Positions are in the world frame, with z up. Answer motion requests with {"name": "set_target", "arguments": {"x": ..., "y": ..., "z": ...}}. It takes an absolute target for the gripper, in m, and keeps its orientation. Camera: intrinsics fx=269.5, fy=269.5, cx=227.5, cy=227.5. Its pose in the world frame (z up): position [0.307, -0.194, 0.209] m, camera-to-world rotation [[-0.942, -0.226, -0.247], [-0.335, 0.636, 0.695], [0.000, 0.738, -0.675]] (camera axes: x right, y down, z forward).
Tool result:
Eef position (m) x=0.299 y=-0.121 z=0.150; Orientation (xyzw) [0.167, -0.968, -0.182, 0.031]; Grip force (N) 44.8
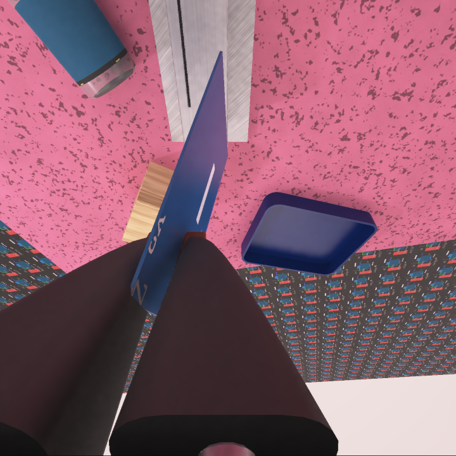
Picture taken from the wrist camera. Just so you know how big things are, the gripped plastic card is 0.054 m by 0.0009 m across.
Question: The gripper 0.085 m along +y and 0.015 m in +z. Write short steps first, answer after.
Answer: Now at x=0.299 y=-0.121 z=0.150
Move by x=0.000 y=0.085 z=0.015
x: 0.299 + 0.000 = 0.299
y: -0.121 + 0.085 = -0.036
z: 0.150 + 0.015 = 0.165
So: {"name": "set_target", "arguments": {"x": 0.299, "y": -0.036, "z": 0.165}}
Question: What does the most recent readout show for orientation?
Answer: [0.167, -0.968, -0.182, 0.031]
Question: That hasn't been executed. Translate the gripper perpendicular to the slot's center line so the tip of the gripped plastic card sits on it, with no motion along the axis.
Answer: {"name": "set_target", "arguments": {"x": 0.323, "y": -0.121, "z": 0.150}}
